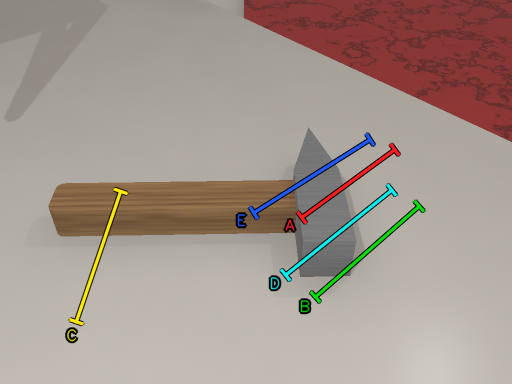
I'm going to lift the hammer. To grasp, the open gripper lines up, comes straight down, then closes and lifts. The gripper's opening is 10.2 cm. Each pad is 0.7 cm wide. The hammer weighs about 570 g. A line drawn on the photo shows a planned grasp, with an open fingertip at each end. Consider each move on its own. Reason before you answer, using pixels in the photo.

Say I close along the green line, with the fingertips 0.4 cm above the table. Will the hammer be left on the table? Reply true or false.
Open fingertips: (315, 297) and (419, 206)
Way in: clear.
The fingers overlap it by 2.4 cm from their tips.
They meet a corner or a slope.
That's too steep for friction to hold.
Answer: true

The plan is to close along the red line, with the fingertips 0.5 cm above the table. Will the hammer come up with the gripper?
Open fingertips: (301, 217) and (394, 149)
Way in: a finger hits the hammer at (307, 191).
Answer: No.
